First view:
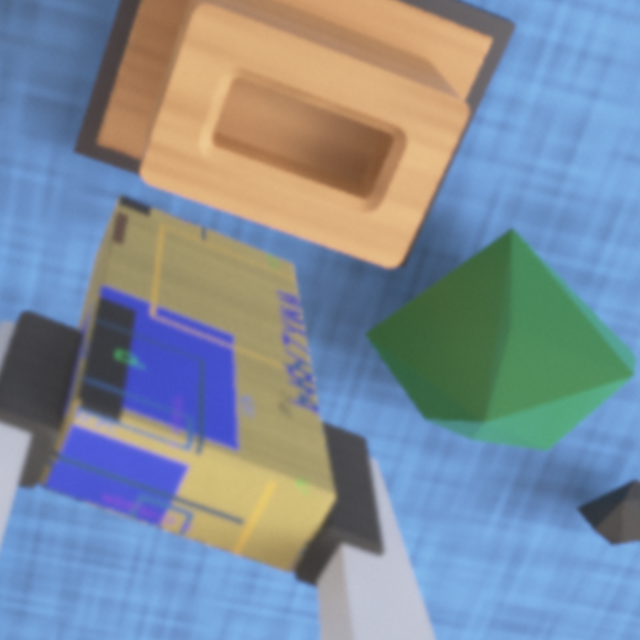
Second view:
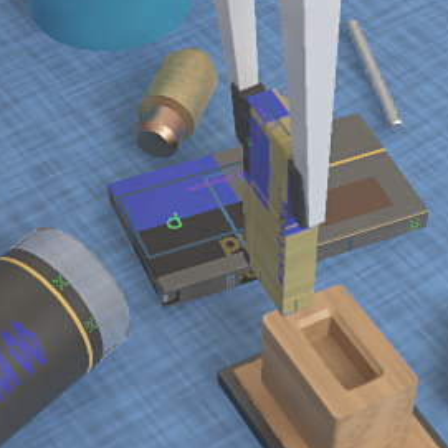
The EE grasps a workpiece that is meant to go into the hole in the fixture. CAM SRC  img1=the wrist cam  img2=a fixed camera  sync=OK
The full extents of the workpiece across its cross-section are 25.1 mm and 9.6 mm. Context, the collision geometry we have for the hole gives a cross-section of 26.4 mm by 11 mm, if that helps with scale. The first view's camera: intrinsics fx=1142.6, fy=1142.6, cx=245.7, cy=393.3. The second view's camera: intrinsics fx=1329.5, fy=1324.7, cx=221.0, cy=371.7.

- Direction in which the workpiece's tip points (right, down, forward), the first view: [-0.03, -0.46, 0.89]
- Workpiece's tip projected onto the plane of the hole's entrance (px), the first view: (196, 201)
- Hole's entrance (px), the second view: (338, 348)
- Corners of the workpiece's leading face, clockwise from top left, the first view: (123, 197), (288, 264), (262, 317), (100, 252)
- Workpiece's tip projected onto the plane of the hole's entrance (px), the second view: (276, 338)
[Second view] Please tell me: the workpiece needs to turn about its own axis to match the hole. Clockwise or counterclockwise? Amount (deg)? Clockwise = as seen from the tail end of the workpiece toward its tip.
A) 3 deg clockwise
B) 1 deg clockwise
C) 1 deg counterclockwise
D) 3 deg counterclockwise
D
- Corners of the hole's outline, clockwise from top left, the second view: (299, 325), (331, 311), (379, 372), (346, 387)
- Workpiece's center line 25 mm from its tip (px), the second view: (279, 218)
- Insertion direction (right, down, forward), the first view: [-0.03, -0.46, 0.89]
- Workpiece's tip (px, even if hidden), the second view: (277, 282)
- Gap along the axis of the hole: 24.7 mm
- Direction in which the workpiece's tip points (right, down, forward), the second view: [0.01, 0.62, 0.79]
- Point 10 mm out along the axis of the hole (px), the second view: (340, 326)
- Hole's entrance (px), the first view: (303, 142)
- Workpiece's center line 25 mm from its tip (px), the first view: (192, 336)
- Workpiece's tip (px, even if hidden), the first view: (194, 258)
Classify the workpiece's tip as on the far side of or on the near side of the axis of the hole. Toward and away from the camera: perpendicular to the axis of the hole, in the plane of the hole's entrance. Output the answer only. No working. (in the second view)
Far side
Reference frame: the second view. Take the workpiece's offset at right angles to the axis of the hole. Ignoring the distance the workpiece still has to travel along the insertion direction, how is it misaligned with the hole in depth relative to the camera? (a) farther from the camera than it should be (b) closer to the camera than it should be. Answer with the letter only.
a
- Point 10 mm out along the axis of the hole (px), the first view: (308, 161)
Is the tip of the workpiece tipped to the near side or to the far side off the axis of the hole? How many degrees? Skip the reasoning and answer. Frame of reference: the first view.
0 deg
